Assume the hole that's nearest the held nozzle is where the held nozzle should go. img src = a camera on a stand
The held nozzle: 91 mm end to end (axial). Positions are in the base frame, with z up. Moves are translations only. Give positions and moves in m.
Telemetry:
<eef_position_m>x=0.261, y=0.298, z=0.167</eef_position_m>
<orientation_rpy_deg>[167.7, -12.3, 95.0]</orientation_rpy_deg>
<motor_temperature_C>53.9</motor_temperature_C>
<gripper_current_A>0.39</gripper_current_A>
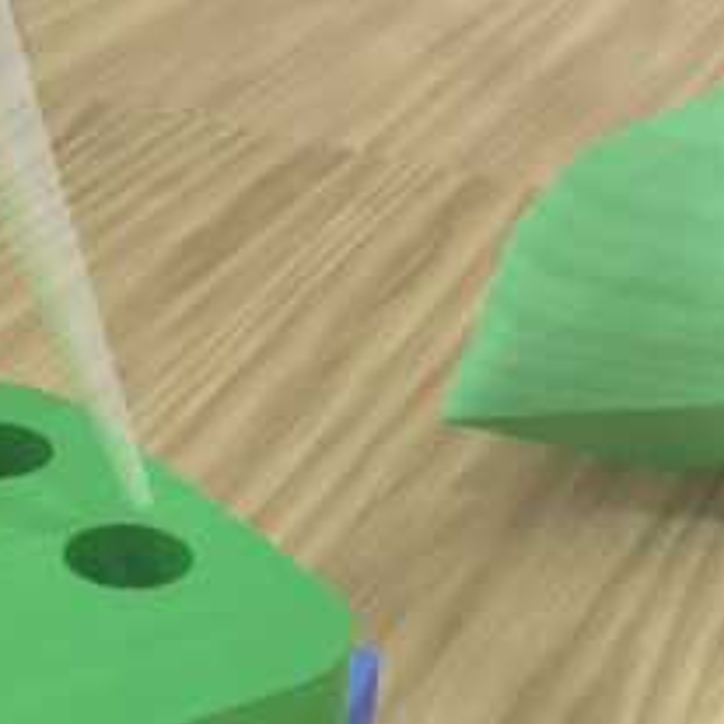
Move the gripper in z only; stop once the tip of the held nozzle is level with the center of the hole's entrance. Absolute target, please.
x=0.261, y=0.298, z=0.162

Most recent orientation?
[167.7, -12.3, 95.0]
